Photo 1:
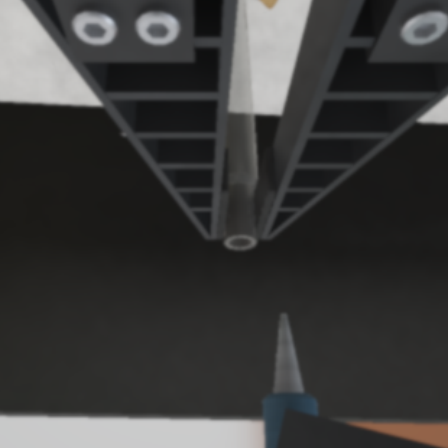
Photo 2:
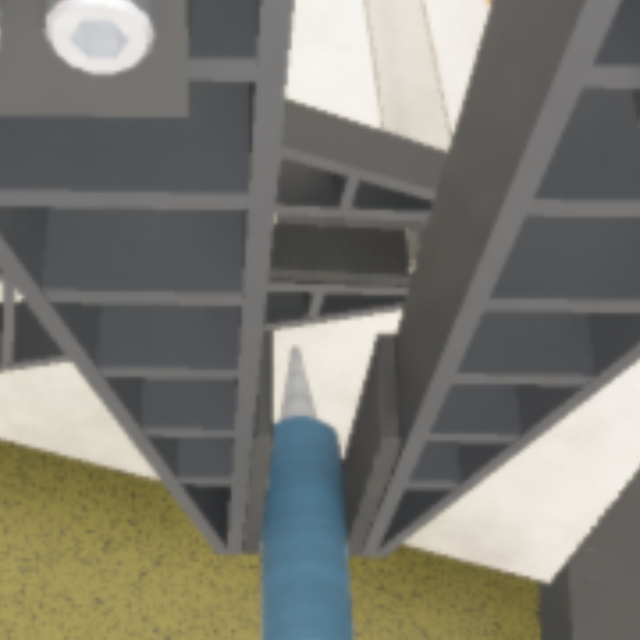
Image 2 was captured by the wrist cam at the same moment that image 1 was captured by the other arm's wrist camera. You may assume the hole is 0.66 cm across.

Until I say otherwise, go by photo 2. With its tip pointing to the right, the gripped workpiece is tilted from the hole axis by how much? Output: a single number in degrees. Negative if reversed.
0
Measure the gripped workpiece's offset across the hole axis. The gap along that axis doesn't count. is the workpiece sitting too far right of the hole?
no
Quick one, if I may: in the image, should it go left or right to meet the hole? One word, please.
right
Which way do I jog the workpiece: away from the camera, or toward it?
away
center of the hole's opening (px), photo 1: (240, 242)
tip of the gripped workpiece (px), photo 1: (283, 314)
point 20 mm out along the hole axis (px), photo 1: (243, 308)
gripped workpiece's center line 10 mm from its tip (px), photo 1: (286, 361)
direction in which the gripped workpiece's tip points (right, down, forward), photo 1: [0.01, -0.88, 0.48]
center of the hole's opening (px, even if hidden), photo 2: (440, 269)
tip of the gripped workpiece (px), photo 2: (295, 348)
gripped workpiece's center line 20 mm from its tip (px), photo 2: (300, 457)
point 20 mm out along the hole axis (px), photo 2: (455, 355)
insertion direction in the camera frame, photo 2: [0.01, -0.77, 0.63]
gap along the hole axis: 30 mm
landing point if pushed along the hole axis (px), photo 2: (288, 216)
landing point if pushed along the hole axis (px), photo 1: (273, 196)
